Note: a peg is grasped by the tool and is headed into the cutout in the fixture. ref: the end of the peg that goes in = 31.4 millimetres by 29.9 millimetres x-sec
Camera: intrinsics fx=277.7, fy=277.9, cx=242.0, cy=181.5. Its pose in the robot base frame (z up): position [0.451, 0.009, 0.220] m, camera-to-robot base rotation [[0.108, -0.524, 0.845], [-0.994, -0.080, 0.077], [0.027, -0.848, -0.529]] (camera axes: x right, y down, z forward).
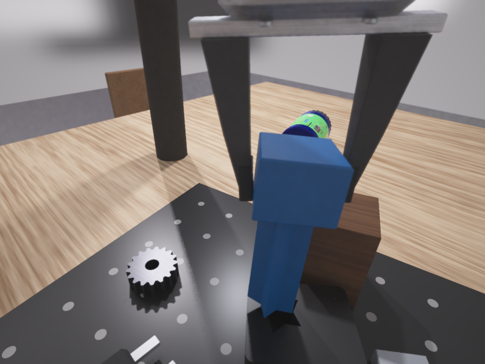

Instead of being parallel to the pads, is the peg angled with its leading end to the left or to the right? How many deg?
6° left
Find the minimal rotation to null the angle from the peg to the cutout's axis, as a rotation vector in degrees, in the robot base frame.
[-3, -5, 0]
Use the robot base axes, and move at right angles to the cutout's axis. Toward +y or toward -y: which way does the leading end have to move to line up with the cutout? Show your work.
Move to the right ≈ 6.8 mm, along [-0.12, -0.99, 0.00]
Move further from the camera ≈ -2.5 mm, along [0.99, -0.12, 0.00]
y: 6.8 × -0.99 + -2.5 × -0.12 = -6.4 mm
Final answer: -y
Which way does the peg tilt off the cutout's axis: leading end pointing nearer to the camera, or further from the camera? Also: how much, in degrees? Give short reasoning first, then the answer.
Leading end at (271, 298)
50 mm back along its center line: (282, 240)
If it were straight, that would be at (278, 245)
The difference has a component of 5.8 px further from the camera
At about 1.18 px/mm, that's 5.8 / 1.18 = 4.9 mm
Its tail end leans asin(4.9 / 50) = 6° that way, so its leading end points nearer to the camera
Final answer: 6° nearer
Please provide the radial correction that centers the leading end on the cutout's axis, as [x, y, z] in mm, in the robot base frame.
[-3.3, -6.4, 0.0]
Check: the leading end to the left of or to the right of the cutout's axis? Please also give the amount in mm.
6.8 mm left
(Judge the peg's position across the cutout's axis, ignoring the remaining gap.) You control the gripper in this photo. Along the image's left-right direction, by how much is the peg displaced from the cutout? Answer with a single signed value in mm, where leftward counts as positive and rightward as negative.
+6.8 mm
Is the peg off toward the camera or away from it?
away
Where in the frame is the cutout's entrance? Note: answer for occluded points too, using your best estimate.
(279, 311)
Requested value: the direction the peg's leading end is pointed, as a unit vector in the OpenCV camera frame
[-0.09, 0.89, 0.45]
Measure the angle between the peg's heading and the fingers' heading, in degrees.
12
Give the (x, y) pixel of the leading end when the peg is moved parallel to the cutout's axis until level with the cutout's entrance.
(270, 305)
